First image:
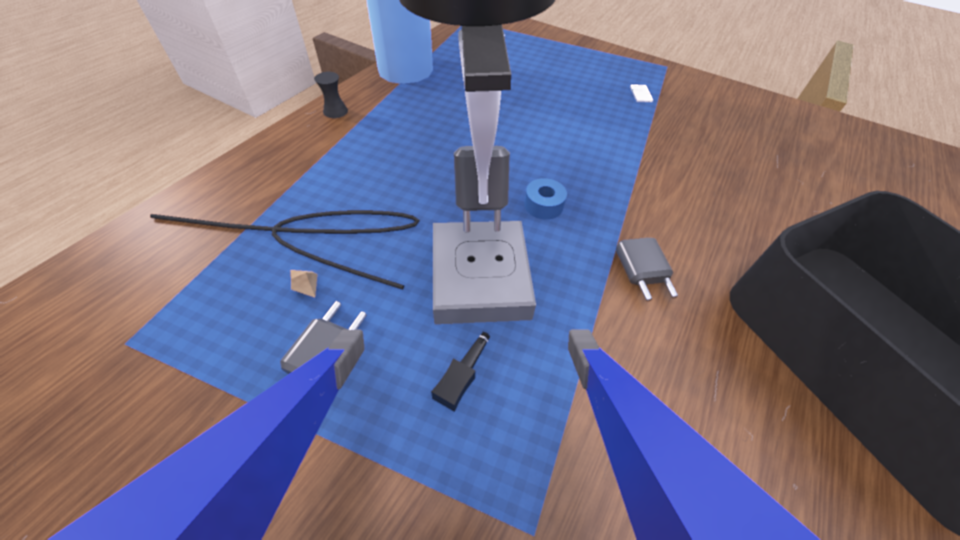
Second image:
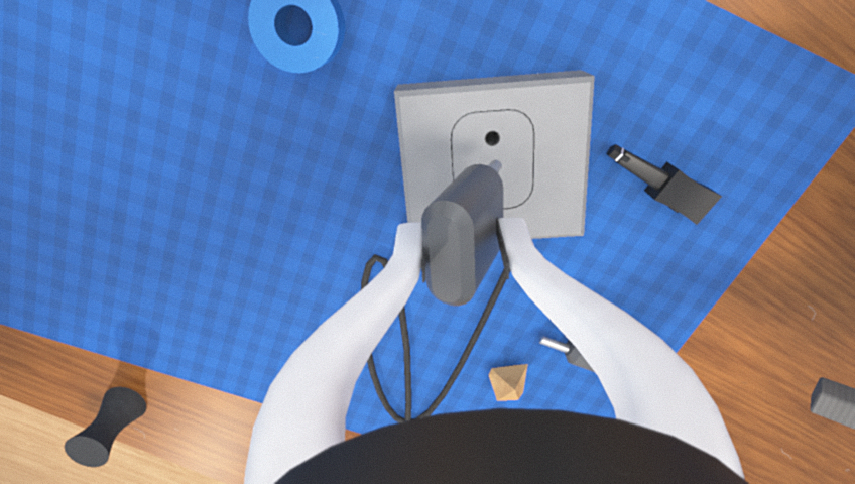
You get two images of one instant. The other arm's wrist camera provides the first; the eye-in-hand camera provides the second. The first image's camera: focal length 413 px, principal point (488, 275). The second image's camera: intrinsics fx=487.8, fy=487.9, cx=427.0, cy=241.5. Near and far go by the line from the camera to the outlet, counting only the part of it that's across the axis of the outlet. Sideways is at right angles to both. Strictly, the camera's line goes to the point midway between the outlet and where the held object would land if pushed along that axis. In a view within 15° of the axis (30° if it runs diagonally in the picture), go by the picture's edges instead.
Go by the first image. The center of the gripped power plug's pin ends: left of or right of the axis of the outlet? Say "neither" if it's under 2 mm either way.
left
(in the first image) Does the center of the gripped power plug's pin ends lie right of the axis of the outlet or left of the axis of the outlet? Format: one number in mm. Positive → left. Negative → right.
3
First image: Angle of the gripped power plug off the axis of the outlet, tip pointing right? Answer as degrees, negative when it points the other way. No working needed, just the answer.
3.0
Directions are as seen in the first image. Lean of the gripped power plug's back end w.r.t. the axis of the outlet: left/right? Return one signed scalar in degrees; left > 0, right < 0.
3.0
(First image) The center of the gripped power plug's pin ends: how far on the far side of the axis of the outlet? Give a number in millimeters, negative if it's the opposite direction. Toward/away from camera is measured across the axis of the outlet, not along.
1
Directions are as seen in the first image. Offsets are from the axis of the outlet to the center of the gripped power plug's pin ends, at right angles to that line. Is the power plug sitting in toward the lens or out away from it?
out
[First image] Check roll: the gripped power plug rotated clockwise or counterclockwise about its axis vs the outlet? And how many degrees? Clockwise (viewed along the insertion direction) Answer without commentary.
0.9 deg clockwise
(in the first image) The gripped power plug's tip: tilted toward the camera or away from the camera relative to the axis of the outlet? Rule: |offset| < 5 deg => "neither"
toward
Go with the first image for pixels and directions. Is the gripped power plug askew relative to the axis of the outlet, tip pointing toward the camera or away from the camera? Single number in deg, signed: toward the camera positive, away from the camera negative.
21.1
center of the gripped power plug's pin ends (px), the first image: (482, 230)
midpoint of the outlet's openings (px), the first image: (485, 258)
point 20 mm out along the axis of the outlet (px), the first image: (486, 238)
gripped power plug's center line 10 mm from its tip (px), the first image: (482, 216)
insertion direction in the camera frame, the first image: [-0.05, 0.60, 0.80]
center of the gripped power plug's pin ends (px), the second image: (496, 191)
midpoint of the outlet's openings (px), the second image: (492, 162)
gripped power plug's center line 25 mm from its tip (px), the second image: (475, 220)
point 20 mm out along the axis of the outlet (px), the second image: (498, 178)
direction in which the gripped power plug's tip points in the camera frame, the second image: [0.38, -0.44, 0.82]
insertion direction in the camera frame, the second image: [0.02, -0.43, 0.90]
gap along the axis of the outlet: 26 mm
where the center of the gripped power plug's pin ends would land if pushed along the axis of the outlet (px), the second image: (489, 169)
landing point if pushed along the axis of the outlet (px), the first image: (480, 257)
